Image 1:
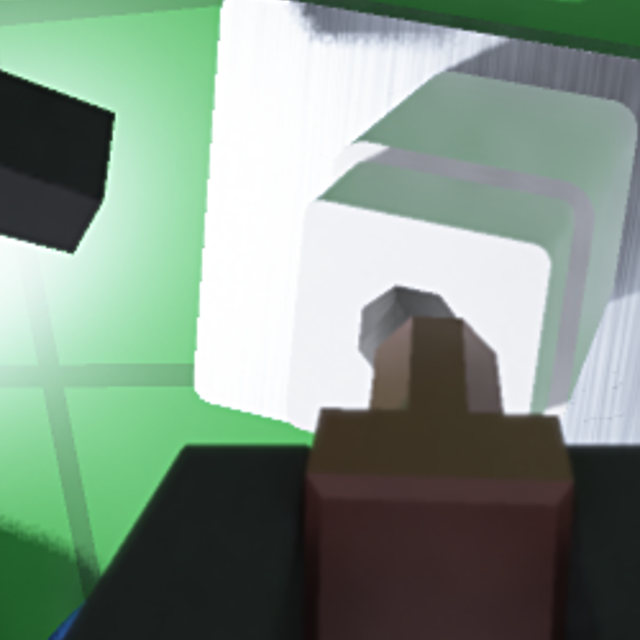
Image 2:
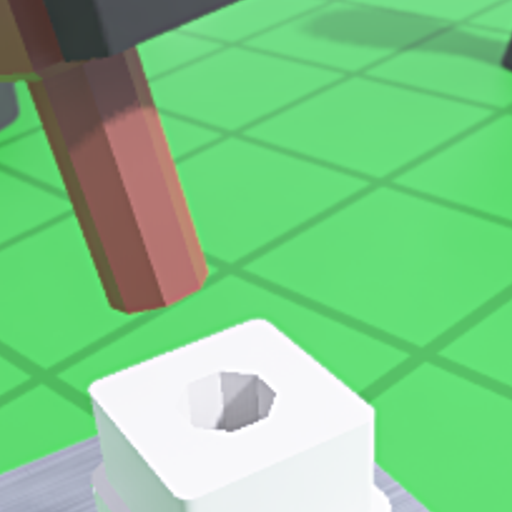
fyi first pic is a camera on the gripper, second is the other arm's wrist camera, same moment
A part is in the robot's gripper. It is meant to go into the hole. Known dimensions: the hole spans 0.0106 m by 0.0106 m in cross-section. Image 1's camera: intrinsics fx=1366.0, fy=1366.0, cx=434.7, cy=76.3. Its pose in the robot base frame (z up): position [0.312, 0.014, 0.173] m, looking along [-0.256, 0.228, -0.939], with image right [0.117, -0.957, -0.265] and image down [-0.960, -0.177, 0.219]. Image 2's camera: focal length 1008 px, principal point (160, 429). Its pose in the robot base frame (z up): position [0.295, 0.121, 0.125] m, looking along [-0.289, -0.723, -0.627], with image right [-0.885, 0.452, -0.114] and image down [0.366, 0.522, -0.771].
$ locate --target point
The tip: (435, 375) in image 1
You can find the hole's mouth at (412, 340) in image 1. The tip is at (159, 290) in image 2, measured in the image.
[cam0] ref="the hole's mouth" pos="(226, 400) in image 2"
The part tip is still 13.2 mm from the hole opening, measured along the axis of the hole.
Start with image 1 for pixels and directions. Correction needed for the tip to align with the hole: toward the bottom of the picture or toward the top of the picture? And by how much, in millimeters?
3.2 mm down
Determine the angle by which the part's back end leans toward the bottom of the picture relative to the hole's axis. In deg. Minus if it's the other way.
-4
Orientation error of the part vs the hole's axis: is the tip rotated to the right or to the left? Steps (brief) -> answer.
Tip at (435, 375)
30 mm back along its center line: (435, 553)
If it were straight, that would be at (312, 572)
The difference has a component of 119.6 px to the right
At about 15.1 px/mm, that's 119.6 / 15.1 = 7.9 mm
Its back end leans asin(7.9 / 30) = 15° that way, so its tip points to the left
So: left
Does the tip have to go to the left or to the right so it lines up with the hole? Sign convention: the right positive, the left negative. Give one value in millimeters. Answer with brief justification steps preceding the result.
Tip at (435, 375), hole at (412, 340)
Gap along the axis ≈ 13.2 mm
Pushed straight in, it lands at (472, 315)
Its miss has a component of 60.8 px to the right
Scale that way ≈ 10.24 px/mm
Offset = 60.8 / 10.24 = 5.9 mm
So: -5.9
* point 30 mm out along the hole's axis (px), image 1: (300, 500)
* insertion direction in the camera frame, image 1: [0.26, -0.22, 0.94]
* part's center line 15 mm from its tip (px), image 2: (112, 155)
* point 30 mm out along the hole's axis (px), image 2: (202, 147)
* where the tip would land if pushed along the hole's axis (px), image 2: (172, 388)
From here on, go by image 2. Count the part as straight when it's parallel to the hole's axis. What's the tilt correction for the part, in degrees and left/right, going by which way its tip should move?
11° left
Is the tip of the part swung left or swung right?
It's swung right.
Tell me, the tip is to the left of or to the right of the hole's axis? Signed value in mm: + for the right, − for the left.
-5.9
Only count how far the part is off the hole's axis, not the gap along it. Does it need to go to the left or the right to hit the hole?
right
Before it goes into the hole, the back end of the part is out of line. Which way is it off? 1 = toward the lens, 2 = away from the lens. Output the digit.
2
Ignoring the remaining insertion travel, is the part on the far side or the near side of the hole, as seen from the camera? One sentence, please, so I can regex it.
It is on the far side.
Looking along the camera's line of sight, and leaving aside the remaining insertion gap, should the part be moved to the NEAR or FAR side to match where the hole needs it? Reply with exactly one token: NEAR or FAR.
NEAR
